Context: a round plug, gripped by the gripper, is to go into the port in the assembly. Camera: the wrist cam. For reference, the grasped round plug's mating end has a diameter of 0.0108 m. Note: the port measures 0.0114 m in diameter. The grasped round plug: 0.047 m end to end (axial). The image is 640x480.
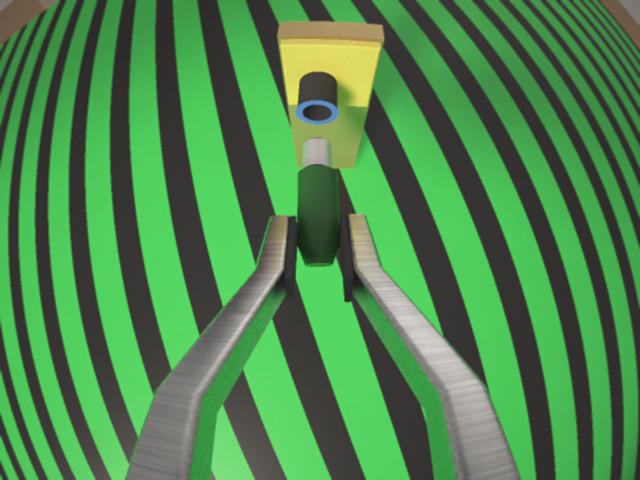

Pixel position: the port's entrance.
[317, 112]

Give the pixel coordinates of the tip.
[317, 142]

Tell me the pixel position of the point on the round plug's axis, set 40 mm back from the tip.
[318, 243]

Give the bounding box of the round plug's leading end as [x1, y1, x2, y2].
[307, 137, 326, 146]

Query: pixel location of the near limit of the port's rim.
[317, 104]

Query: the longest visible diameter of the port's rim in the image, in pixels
30 px

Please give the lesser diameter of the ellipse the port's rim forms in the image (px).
16 px

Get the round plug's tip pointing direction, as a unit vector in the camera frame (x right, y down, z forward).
[-0.01, -0.97, 0.23]

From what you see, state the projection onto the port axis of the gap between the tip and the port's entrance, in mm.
9.7 mm

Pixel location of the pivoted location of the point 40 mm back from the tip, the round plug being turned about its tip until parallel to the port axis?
[313, 244]

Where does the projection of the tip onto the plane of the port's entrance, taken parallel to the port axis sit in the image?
[317, 121]

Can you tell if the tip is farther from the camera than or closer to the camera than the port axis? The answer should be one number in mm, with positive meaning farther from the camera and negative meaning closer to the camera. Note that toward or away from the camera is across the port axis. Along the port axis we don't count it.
6.0

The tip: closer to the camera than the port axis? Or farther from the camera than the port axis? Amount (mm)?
Farther, 6.0 mm

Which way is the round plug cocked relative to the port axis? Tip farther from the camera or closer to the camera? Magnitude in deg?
Farther, 2°

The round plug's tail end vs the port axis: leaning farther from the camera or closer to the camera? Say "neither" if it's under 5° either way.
neither

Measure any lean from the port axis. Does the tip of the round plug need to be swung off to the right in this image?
Yes.

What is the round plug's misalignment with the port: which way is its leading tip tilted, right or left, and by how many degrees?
Left, 2 degrees
